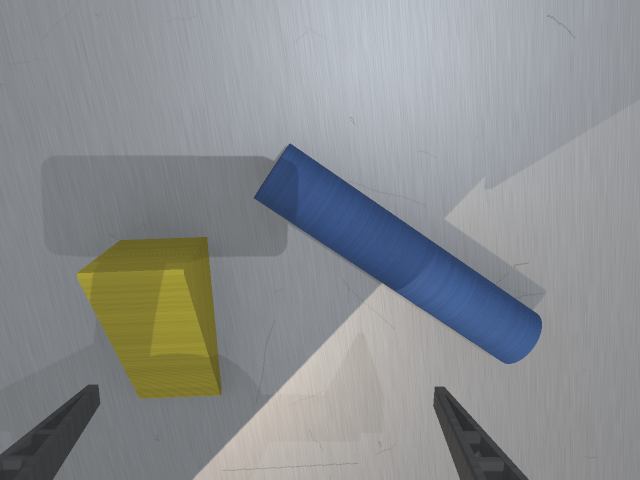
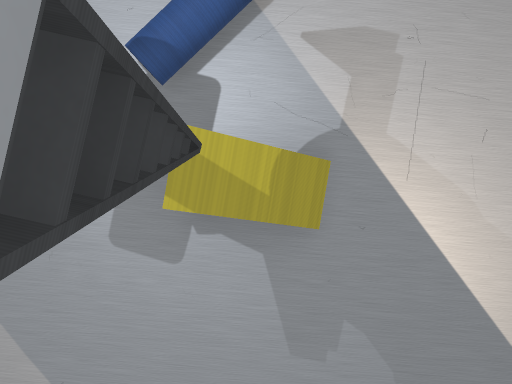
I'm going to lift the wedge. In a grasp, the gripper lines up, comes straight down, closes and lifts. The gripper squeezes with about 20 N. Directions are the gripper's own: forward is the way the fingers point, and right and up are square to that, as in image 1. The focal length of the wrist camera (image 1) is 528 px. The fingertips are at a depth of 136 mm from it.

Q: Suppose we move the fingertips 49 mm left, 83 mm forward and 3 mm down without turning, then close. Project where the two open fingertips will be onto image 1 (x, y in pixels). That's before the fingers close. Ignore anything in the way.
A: (55, 288) and (267, 290)

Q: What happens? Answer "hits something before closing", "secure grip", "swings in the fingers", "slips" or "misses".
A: secure grip
